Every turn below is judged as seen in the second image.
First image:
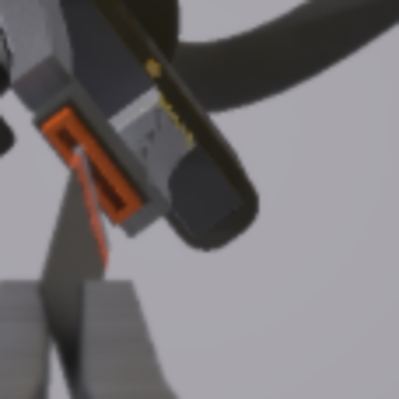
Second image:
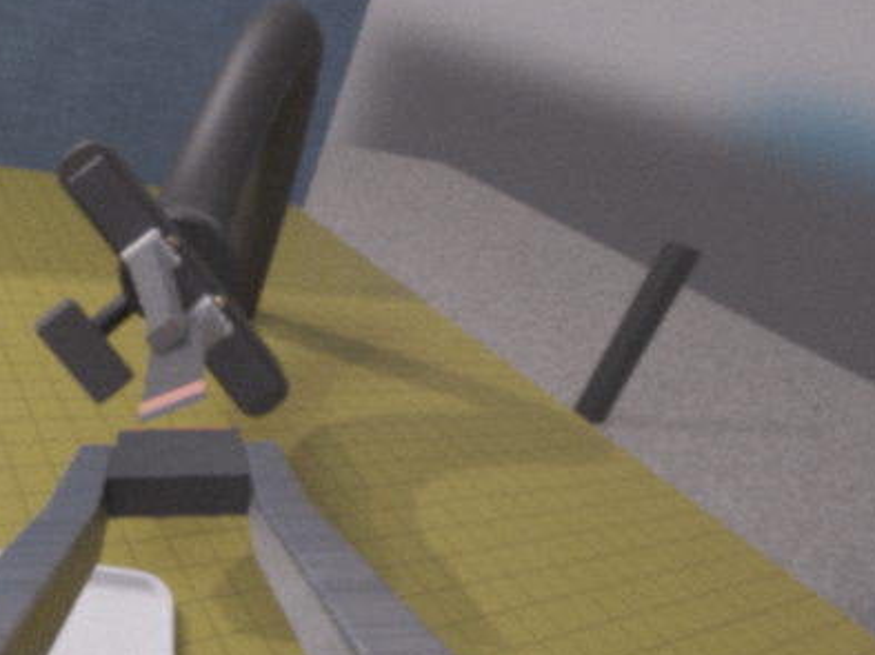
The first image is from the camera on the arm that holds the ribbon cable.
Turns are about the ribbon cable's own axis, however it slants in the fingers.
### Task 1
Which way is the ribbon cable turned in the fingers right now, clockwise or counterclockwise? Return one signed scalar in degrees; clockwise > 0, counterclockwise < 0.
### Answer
15
